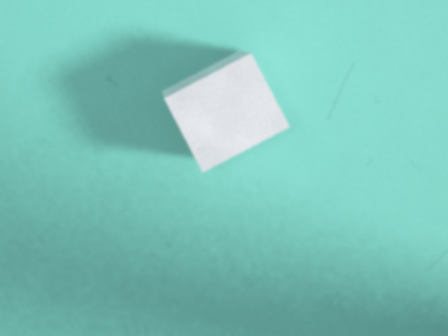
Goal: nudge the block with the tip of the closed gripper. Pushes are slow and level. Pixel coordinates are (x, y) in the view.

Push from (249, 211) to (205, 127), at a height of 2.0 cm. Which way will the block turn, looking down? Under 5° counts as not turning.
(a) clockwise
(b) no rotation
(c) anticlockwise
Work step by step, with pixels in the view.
In the view, it goes mostly up.
The center of mass is at (222, 108).
The push's line passes left of the center of mass.
Pushing up, left of the center of mass, turns it clockwise.
Answer: a
